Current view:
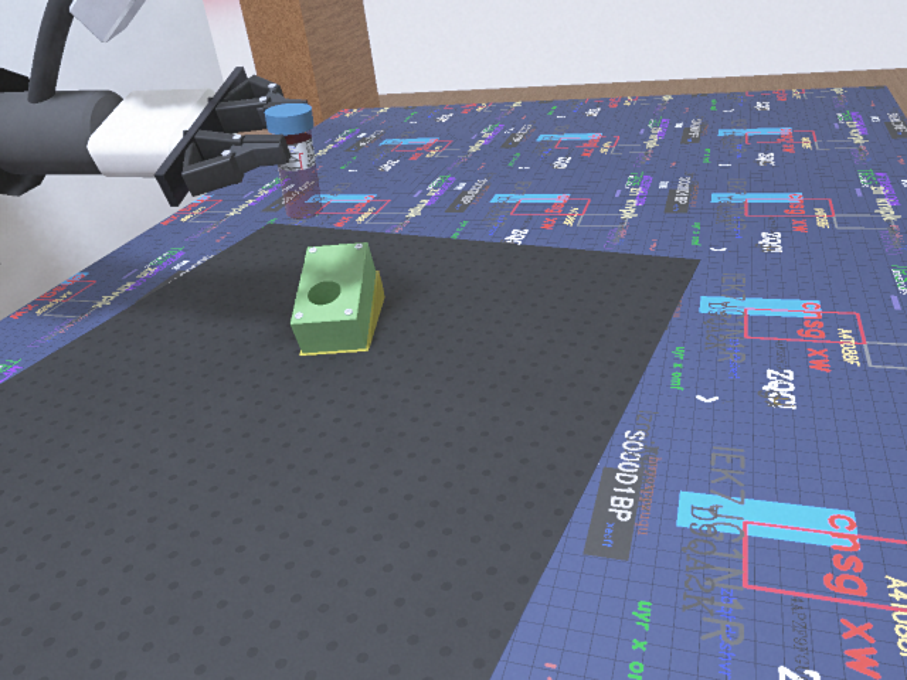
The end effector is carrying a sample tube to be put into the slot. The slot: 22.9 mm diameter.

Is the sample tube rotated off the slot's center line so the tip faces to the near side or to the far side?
Near side
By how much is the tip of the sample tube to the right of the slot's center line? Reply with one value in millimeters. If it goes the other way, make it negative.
5
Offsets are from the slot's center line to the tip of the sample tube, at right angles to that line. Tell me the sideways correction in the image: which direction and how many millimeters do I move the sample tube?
Left, 5 mm
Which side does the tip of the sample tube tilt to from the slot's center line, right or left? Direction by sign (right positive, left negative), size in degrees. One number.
-9
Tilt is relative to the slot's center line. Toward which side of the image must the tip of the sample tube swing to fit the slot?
Right
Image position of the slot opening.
(324, 292)
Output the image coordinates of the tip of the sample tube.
(304, 212)
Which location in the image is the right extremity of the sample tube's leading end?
(320, 210)
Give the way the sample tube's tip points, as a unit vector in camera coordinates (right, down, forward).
[0.04, 0.84, 0.54]
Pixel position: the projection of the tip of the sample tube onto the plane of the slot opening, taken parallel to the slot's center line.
(331, 290)
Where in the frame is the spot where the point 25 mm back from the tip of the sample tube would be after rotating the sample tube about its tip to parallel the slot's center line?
(292, 178)
